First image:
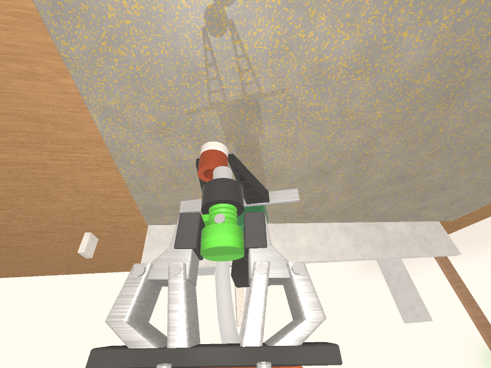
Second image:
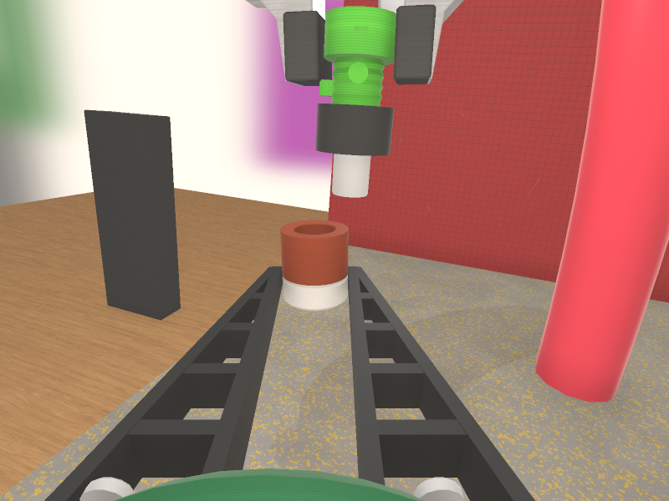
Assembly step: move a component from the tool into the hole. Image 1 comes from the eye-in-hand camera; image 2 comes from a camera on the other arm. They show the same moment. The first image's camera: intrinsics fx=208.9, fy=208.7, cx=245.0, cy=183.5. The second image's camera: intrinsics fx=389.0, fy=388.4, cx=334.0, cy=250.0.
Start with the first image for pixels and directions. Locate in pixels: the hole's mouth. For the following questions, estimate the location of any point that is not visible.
(212, 174)
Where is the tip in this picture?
(222, 171)
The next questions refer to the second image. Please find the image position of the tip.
(349, 194)
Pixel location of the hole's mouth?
(314, 228)
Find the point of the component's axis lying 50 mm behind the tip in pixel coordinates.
(361, 26)
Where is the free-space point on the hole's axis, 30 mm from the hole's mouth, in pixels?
(312, 128)
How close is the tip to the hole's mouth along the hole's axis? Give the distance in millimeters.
9 mm
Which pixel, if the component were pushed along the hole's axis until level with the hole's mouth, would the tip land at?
(349, 218)
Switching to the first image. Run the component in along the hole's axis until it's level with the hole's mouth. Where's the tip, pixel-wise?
(223, 161)
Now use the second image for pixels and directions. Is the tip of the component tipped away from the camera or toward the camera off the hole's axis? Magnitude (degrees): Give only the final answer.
0 degrees
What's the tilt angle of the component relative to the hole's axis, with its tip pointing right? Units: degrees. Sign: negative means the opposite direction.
-3
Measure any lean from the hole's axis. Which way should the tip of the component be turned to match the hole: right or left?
Right
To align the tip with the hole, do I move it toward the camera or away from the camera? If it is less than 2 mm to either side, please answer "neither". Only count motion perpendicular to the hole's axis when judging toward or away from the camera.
Toward
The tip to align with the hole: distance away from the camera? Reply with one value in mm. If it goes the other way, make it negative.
-12
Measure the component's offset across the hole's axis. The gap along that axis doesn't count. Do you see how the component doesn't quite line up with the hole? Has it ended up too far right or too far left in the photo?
It's ended up too far right.
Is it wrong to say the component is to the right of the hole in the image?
No
